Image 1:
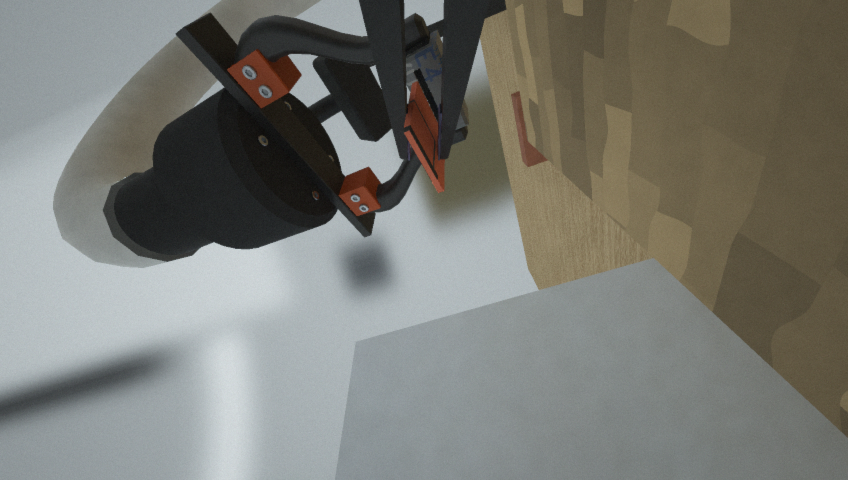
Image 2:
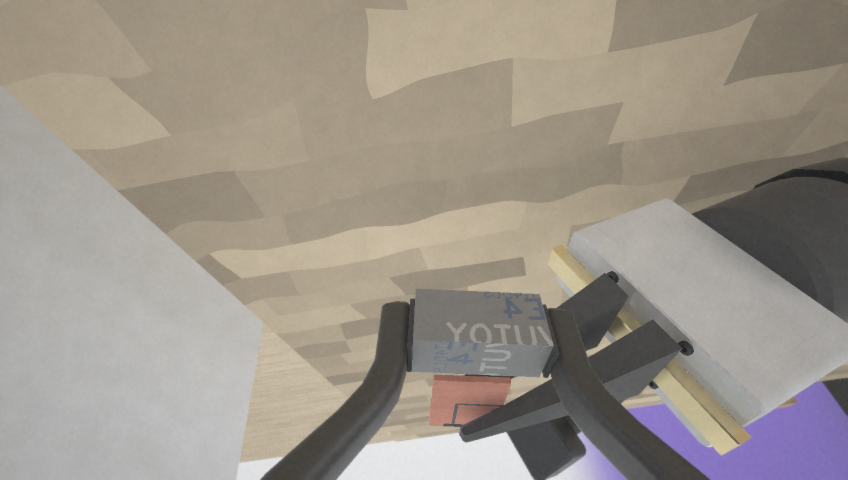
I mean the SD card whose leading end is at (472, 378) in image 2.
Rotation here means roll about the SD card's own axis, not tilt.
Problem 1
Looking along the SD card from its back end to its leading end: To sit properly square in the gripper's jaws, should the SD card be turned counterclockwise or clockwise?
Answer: Clockwise
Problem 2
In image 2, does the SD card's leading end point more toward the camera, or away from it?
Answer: Toward
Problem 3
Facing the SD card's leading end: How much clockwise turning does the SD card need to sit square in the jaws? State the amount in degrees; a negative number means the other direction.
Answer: -26
